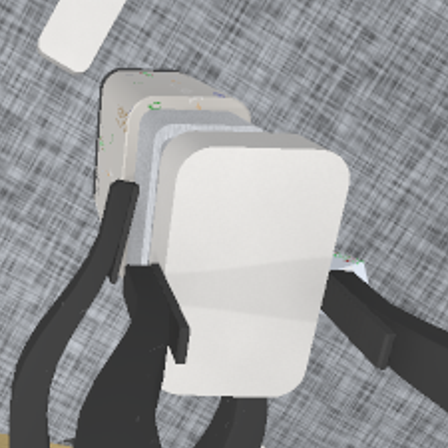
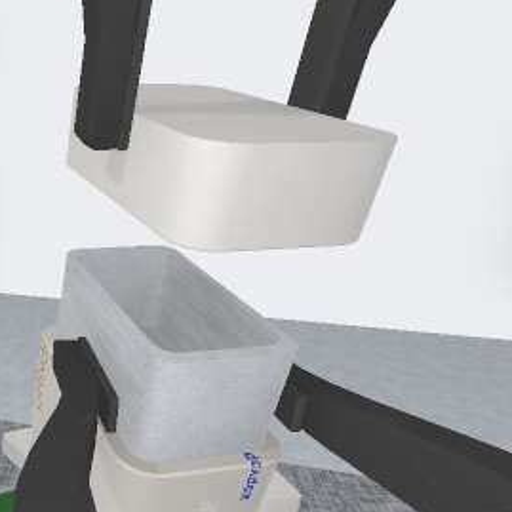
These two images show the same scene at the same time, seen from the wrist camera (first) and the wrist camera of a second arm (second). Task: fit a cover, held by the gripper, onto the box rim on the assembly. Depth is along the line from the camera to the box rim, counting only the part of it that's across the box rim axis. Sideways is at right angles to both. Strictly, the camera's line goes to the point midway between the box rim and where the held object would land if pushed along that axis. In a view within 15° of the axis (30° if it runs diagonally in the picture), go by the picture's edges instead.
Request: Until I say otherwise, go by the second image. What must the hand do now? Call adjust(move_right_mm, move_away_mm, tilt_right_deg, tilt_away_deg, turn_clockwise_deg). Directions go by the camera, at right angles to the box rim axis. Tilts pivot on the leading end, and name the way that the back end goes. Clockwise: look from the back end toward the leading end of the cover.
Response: adjust(0.0, 0.0, 0, 0, 0)

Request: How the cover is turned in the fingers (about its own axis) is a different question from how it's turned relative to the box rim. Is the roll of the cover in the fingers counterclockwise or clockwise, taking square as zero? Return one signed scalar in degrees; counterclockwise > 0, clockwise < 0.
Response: 0
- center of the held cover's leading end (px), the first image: (222, 253)
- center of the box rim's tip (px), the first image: (199, 222)
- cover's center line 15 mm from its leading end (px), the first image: (241, 278)
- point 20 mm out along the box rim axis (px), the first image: (219, 248)
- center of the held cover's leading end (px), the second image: (188, 193)
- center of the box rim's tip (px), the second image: (166, 292)
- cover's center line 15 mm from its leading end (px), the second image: (205, 118)
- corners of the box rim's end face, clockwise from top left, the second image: (61, 249), (169, 244), (309, 351), (161, 364)
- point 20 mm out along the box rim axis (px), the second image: (185, 208)
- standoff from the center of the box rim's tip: 23 mm
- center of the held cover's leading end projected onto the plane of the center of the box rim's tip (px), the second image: (166, 292)
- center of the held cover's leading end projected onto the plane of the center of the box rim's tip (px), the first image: (199, 222)

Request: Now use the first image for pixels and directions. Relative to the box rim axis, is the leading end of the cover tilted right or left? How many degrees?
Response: 0°
